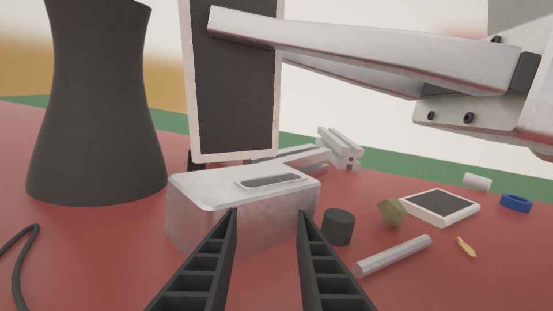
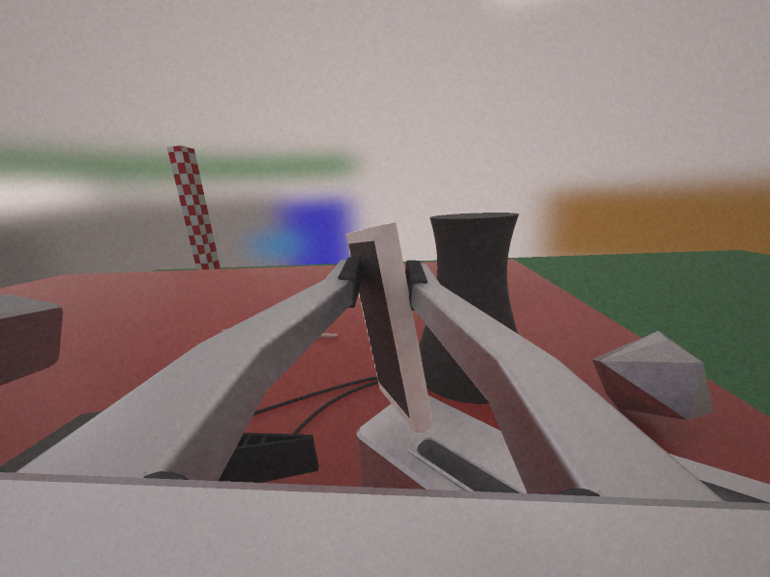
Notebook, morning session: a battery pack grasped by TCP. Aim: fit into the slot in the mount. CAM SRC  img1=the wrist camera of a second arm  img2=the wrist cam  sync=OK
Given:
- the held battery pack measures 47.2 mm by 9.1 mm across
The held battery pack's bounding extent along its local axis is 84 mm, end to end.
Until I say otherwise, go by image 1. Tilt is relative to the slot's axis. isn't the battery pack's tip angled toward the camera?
no
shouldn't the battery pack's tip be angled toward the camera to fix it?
yes
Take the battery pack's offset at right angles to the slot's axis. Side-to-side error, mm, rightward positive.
-23.8 mm
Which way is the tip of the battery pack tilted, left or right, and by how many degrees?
Right, 6 degrees
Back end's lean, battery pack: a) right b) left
b
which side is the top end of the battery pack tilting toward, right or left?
left
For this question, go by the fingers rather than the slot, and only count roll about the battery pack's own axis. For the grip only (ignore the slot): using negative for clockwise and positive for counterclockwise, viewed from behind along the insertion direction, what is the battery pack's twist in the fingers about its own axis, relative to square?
22°
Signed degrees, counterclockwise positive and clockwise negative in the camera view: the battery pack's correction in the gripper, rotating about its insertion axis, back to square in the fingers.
-22°
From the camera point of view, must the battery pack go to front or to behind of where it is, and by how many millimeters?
To behind, 22.9 mm
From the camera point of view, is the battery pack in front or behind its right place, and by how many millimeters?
In front, 22.9 mm
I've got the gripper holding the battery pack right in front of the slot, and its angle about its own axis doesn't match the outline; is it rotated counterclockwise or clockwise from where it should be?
It's rotated 24° clockwise from where it should be.
